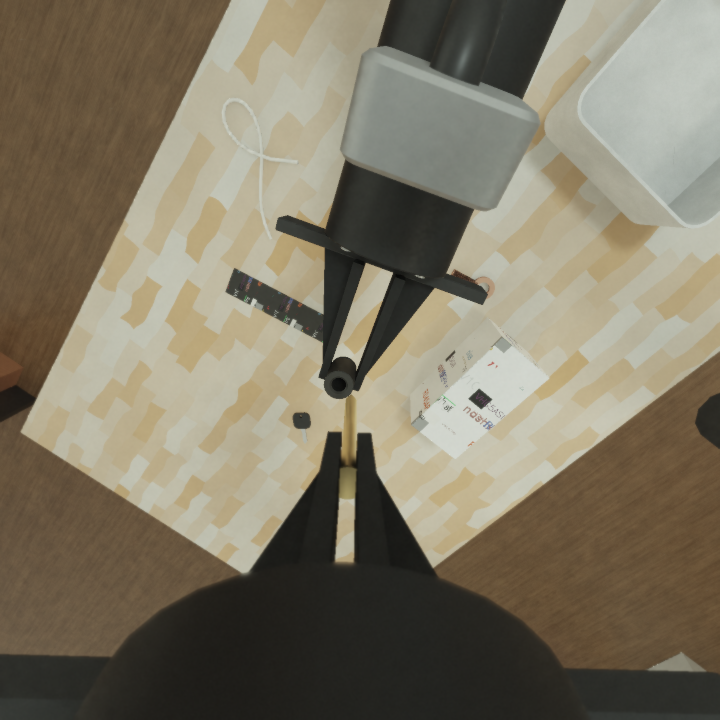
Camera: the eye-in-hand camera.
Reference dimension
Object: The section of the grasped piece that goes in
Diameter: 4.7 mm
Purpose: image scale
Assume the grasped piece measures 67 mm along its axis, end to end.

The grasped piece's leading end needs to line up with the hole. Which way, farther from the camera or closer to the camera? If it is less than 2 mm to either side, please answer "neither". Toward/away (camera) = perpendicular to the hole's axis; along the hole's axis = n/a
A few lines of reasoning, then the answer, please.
Leading end at (351, 395), hole at (338, 385)
Gap along the axis ≈ 21.4 mm
Pushed straight in, it lands at (354, 379)
Its miss has a component of 9.3 px closer to the camera
Scale that way ≈ 1.89 px/mm
Offset = 9.3 / 1.89 = 4.9 mm
Answer: farther

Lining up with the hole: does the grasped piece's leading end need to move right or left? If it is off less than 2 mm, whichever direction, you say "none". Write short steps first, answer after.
Leading end at (351, 395), hole at (338, 385)
Gap along the axis ≈ 21.4 mm
Pushed straight in, it lands at (354, 379)
Its miss has a component of 13.6 px right
Scale that way ≈ 2.0 px/mm
Offset = 13.6 / 2.0 = 6.8 mm
Answer: left
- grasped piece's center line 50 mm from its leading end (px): (348, 452)
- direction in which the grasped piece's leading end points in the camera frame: [-0.01, -0.28, 0.96]
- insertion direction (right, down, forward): [0.05, -0.28, 0.96]
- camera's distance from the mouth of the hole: 19.6 cm
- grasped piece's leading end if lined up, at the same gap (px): (333, 401)
